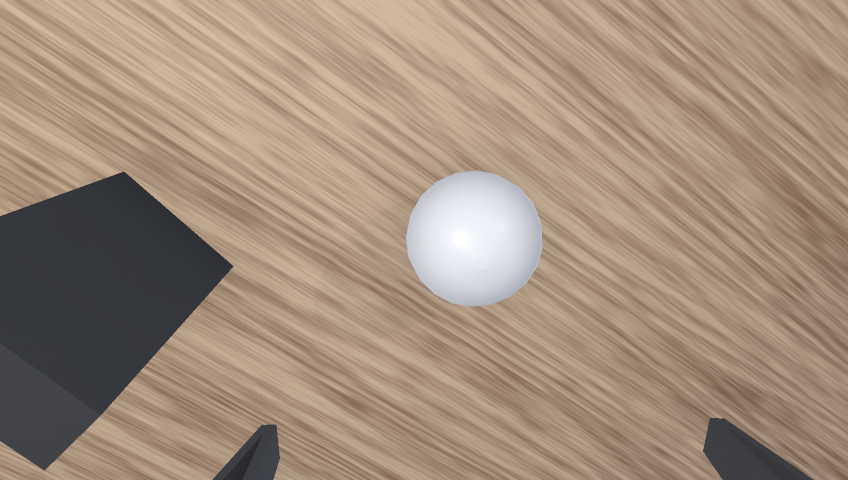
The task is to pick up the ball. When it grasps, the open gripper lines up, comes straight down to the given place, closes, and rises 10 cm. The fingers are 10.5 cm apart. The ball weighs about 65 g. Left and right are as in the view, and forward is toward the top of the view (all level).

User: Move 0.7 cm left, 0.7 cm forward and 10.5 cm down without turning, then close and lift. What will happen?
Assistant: It's held firmly, and lifts cleanly.

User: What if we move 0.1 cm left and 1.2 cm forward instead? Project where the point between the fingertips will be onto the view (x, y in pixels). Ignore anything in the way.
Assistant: (494, 396)

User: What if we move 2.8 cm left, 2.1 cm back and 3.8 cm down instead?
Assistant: (389, 414)
